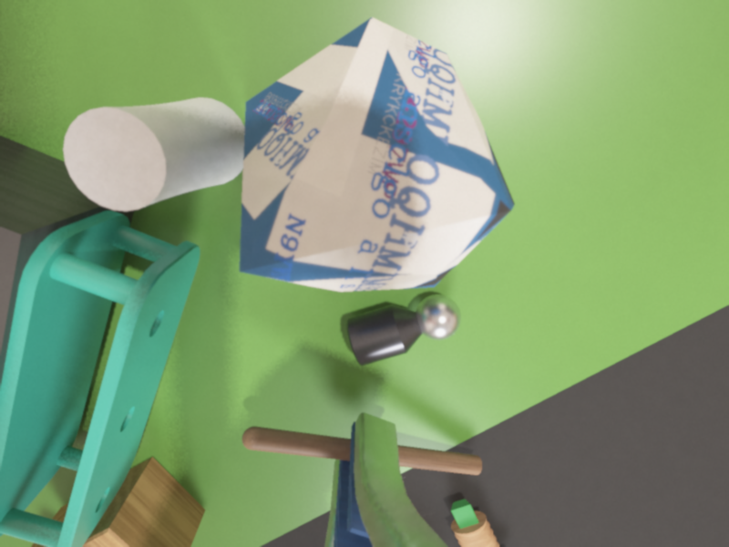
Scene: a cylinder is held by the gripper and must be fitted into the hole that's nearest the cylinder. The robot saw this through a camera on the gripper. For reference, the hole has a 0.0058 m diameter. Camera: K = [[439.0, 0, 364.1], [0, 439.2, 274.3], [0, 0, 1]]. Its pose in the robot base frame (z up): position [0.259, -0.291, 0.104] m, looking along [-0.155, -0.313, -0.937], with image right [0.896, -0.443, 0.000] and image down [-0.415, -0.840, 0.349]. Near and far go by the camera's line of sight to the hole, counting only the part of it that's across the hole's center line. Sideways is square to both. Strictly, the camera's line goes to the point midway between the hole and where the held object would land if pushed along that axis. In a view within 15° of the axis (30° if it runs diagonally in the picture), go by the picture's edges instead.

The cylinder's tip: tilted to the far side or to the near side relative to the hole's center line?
near side
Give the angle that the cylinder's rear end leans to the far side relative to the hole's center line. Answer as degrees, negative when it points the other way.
+9
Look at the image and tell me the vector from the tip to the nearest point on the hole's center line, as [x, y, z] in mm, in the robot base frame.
[-2.0, -1.7, 3.4]
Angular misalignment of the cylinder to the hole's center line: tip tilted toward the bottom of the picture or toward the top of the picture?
down
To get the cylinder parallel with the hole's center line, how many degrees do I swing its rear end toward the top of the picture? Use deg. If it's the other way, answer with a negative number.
-11
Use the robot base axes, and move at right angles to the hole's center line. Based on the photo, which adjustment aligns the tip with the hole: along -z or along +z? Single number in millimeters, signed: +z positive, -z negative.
+3.4
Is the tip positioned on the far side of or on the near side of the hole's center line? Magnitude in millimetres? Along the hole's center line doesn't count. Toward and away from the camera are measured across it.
0.6 mm to the far side
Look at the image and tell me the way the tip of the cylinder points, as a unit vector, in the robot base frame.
[-0.65, 0.72, 0.25]
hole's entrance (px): [127, 419]
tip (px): [242, 436]
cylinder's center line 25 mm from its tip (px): [340, 448]
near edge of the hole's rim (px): [124, 418]
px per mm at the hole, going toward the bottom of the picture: 5.1
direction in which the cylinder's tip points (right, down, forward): [-0.90, -0.25, -0.36]
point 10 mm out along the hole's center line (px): [171, 433]
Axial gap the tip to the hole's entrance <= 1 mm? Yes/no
no
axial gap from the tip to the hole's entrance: 25.0 mm
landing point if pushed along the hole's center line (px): [137, 400]
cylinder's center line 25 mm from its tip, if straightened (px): [340, 470]
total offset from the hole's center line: 4.3 mm
